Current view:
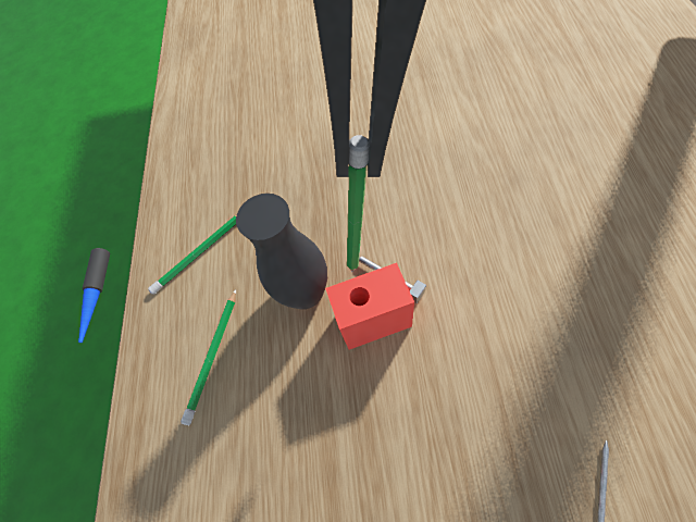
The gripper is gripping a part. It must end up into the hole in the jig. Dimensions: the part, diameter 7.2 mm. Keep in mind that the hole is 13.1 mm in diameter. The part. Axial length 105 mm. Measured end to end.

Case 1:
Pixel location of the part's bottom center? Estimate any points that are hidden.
[352, 271]

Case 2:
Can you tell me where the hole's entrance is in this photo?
[359, 296]

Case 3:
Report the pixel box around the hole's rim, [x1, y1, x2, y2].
[349, 287, 369, 306]

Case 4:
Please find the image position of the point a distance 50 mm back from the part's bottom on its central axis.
[354, 226]

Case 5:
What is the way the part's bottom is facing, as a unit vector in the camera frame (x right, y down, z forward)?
[0.00, 0.42, 0.91]

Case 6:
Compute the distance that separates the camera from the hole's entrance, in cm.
26.4 cm

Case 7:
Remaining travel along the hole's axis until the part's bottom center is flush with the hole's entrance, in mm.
35 mm

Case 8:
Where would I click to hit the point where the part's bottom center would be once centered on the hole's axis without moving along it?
[353, 273]

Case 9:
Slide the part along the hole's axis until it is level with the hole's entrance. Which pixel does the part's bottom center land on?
[358, 294]

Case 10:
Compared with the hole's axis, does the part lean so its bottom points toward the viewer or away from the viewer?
away

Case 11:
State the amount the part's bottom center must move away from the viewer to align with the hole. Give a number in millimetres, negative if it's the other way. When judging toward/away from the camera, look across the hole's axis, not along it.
-2

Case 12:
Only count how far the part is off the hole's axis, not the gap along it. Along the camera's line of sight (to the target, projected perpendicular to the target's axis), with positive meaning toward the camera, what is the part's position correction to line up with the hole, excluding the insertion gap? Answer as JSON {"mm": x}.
{"mm": 2}

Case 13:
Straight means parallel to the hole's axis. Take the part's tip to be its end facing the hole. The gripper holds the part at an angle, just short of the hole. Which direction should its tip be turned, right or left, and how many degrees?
Right, 7 degrees

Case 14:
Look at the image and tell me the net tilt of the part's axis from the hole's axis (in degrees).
7°
